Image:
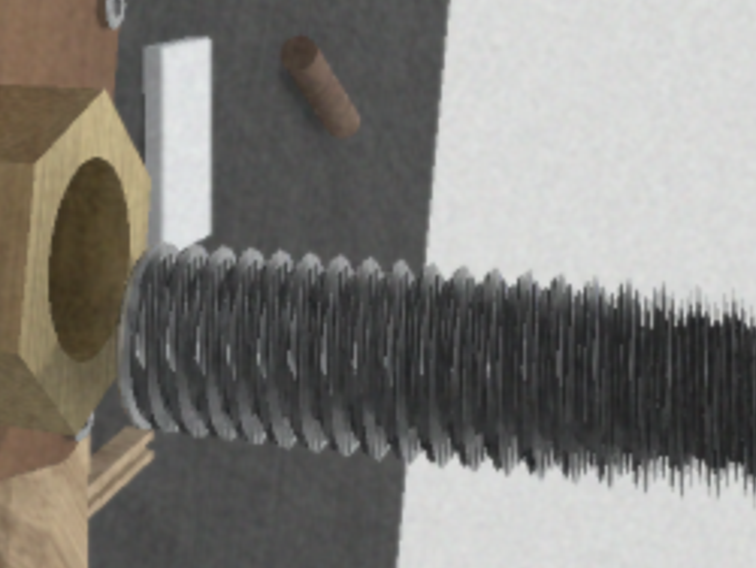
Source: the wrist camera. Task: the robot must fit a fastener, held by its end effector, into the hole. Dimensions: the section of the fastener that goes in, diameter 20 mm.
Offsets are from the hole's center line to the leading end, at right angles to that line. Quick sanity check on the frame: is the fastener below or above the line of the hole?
Below
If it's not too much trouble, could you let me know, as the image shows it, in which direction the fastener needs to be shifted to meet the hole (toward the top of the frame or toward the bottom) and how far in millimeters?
Toward the top of the frame, 7.2 mm
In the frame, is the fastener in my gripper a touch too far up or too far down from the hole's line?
down
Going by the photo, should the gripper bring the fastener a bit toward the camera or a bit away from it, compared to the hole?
A bit toward the camera, 10.0 mm.
